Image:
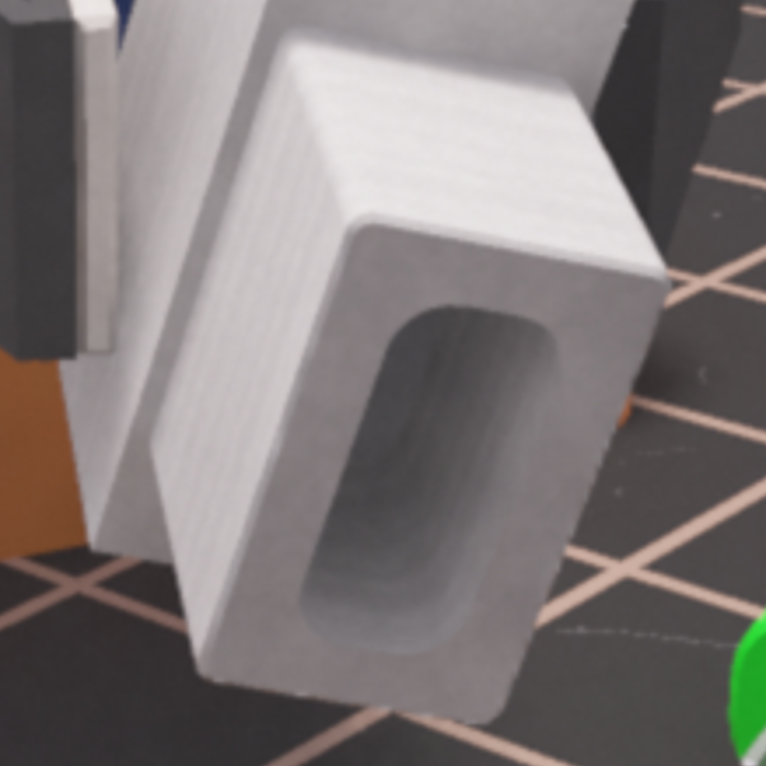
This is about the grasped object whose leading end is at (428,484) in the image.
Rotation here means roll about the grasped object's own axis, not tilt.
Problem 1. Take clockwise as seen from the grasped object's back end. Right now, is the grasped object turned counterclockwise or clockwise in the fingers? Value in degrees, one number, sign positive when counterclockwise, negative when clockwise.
15

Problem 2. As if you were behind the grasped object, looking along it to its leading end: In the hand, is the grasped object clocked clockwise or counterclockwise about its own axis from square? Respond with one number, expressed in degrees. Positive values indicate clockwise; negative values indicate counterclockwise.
-15

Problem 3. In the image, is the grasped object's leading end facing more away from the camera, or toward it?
Toward

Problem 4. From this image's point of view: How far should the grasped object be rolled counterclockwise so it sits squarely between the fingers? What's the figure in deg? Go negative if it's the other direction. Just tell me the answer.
15

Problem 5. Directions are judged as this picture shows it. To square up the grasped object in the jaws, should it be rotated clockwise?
No
